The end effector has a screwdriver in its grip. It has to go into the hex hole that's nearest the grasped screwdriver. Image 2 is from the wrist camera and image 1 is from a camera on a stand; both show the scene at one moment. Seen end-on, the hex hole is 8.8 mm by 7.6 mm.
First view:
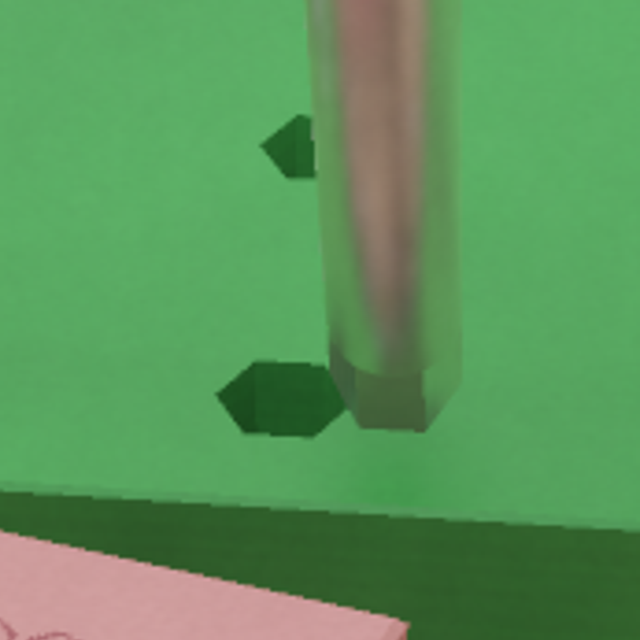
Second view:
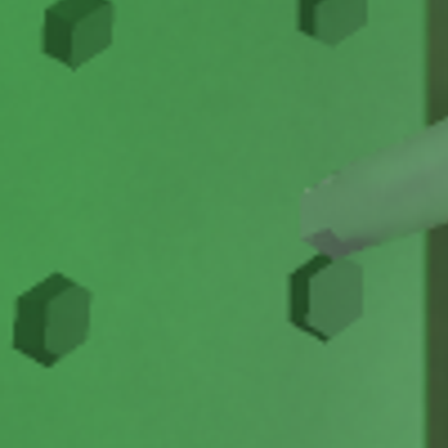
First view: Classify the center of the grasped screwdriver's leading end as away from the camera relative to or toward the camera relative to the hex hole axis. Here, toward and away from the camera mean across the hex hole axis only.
Toward
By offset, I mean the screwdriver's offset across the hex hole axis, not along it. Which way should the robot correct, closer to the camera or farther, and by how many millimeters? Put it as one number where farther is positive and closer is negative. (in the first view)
+1.6 mm
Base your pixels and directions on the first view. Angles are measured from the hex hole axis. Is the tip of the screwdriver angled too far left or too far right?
Too far right
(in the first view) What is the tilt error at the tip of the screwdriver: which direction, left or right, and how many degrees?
Right, 1.5°
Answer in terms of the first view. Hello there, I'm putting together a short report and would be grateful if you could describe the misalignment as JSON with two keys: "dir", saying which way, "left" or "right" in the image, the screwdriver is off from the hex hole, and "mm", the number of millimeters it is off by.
{"dir": "right", "mm": 7.0}
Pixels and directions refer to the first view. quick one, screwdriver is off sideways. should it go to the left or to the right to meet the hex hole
to the left
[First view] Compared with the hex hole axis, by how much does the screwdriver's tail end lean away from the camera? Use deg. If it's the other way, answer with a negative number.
-28.8
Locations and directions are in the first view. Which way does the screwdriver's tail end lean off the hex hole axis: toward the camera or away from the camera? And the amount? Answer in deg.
Toward, 28.8°
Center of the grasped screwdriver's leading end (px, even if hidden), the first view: (396, 380)
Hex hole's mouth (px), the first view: (284, 398)
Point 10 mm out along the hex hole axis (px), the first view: (283, 270)
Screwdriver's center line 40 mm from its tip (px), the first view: (386, 85)
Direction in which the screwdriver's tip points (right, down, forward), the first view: [0.11, 0.42, 0.90]
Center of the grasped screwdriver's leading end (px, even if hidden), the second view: (333, 215)
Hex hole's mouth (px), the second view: (326, 294)
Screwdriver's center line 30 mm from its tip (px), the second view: (438, 174)
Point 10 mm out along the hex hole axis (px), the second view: (306, 290)
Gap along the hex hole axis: 2.8 mm
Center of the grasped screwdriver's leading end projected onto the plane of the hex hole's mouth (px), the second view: (338, 217)
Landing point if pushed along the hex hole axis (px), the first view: (395, 415)
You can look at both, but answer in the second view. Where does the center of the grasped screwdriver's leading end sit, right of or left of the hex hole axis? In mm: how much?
Right, 0.5 mm
